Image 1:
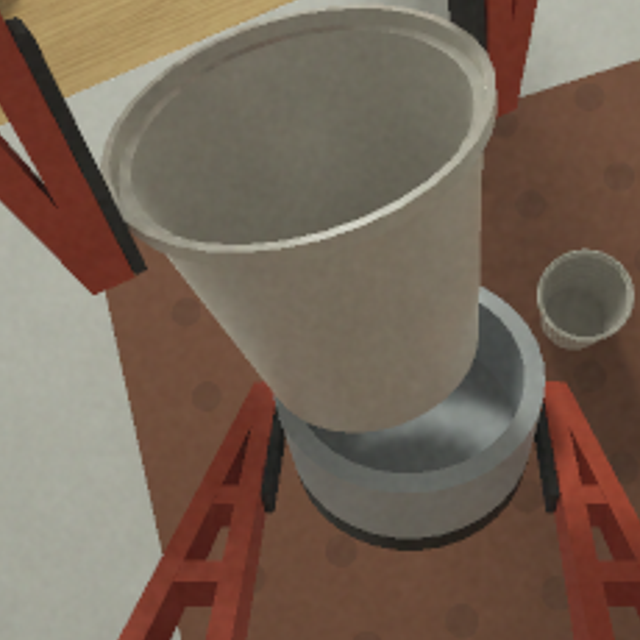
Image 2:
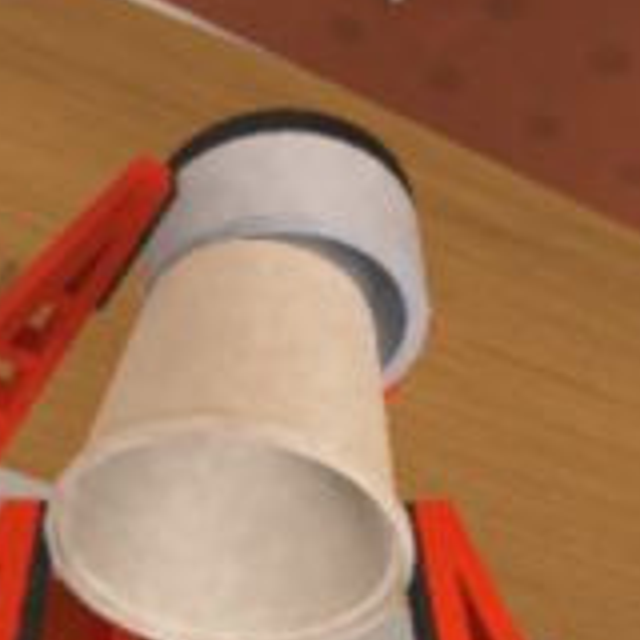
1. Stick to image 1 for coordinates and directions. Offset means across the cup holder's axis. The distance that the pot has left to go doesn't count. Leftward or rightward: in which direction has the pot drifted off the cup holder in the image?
Leftward

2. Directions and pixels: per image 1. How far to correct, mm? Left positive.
-6 mm

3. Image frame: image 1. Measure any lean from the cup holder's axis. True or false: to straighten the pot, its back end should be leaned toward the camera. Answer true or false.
true

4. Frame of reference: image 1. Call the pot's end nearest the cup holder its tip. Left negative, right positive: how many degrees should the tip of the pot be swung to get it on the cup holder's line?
-8.2°

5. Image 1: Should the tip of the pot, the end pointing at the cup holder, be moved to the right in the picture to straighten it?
No

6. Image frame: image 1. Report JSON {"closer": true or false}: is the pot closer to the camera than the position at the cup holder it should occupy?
{"closer": false}
